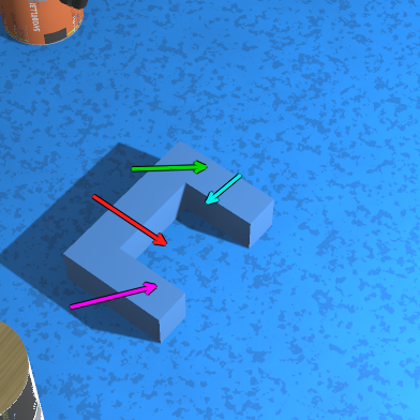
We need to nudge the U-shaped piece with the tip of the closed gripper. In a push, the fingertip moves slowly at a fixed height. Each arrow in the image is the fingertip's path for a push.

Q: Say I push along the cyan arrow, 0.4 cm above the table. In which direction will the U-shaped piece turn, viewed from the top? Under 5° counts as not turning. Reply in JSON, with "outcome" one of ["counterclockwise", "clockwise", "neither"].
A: {"outcome": "neither"}
